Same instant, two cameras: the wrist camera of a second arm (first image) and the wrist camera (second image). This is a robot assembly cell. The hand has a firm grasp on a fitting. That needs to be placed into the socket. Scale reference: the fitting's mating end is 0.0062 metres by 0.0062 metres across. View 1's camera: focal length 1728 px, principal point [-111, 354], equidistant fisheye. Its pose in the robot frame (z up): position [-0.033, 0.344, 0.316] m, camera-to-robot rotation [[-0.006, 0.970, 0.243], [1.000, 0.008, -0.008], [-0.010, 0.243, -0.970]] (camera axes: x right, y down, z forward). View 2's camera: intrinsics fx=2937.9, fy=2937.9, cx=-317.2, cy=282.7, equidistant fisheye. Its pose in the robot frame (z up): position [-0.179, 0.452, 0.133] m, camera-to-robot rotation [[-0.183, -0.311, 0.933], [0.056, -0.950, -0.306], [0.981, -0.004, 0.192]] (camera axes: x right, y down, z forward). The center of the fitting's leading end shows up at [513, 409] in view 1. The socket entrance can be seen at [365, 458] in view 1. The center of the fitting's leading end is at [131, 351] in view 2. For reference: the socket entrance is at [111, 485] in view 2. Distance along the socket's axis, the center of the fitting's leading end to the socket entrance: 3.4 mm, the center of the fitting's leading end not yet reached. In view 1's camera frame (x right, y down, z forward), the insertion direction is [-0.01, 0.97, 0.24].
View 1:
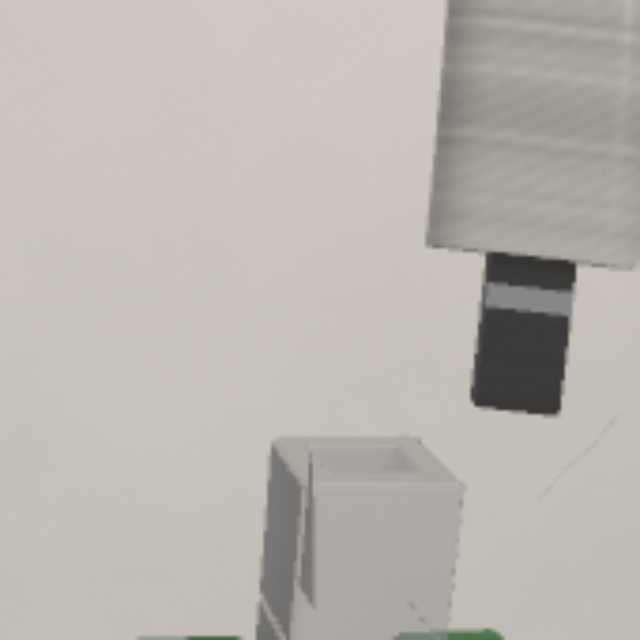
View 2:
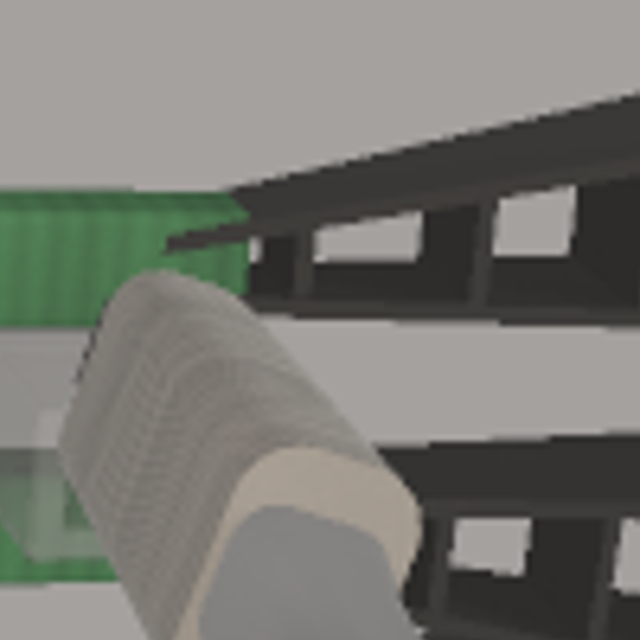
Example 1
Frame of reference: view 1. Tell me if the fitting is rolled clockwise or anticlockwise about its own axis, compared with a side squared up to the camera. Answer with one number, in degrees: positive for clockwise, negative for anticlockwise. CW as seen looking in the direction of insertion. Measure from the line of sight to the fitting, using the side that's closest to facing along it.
-5

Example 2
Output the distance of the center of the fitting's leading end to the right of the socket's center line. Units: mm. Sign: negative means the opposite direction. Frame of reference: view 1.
10

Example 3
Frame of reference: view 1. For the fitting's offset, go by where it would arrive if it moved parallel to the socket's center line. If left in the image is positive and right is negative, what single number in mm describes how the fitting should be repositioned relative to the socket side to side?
+10 mm

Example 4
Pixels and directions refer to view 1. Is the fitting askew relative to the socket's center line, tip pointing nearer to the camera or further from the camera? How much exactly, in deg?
nearer, 11°

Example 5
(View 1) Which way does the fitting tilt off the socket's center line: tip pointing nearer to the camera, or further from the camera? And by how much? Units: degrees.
nearer, 11°

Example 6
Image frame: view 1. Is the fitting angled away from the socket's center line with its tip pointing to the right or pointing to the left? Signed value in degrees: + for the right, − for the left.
-2

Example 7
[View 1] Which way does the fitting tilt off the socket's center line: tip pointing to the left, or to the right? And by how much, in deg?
left, 2°

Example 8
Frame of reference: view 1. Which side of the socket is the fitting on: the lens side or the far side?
the far side

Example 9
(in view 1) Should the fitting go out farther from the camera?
No

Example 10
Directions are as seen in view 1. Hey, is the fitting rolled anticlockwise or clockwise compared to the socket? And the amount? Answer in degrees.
clockwise, 17°

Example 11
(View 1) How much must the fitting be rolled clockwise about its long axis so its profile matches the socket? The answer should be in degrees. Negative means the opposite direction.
-17

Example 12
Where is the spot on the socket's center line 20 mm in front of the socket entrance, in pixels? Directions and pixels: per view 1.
[385, 177]

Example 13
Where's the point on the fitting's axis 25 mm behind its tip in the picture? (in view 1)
[548, 64]

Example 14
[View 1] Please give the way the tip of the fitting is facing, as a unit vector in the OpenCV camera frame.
[-0.10, 0.99, 0.07]

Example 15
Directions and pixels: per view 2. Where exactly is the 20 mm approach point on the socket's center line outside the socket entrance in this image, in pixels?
[208, 600]

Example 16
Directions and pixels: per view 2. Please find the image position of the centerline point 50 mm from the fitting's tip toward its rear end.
[284, 581]

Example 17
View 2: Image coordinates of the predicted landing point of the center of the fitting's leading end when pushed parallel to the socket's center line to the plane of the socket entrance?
[115, 335]

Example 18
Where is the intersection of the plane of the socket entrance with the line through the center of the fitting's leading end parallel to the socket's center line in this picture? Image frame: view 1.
[508, 453]

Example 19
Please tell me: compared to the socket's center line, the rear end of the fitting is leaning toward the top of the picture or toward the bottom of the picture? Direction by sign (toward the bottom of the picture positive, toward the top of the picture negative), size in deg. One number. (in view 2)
-6
